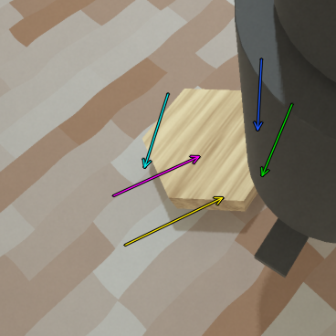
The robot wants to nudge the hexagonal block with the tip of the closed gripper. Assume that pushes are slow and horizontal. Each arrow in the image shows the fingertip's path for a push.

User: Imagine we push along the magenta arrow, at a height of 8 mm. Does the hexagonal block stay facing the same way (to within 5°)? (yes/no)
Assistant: yes
